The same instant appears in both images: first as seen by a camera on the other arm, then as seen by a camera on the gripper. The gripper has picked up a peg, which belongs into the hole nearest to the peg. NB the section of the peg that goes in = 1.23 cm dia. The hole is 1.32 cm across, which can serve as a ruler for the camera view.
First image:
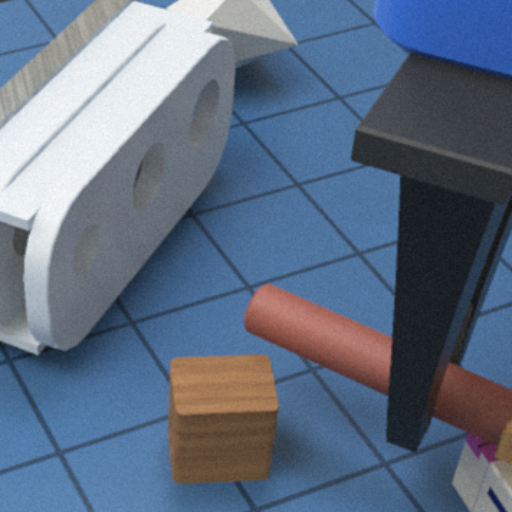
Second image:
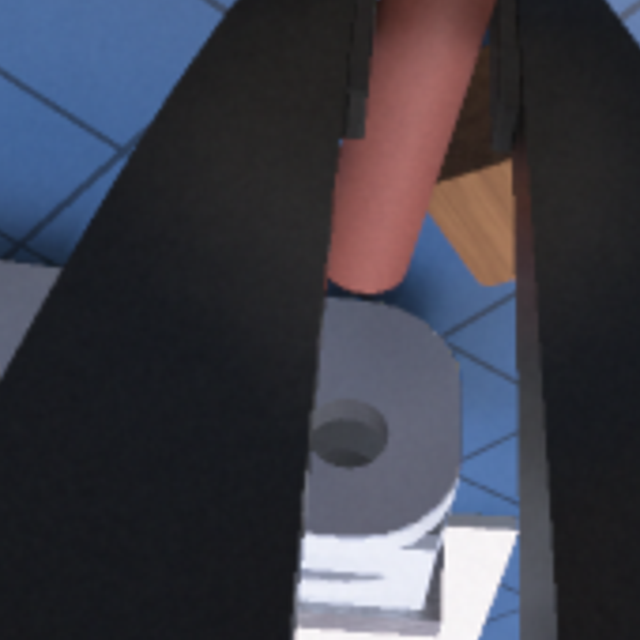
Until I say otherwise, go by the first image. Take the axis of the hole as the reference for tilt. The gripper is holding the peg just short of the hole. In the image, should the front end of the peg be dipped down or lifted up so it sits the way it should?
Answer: down
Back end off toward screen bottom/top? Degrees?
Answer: Toward screen bottom, 5°
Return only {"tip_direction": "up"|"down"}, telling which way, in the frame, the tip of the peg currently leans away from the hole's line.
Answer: {"tip_direction": "up"}
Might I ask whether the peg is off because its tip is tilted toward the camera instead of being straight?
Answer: No
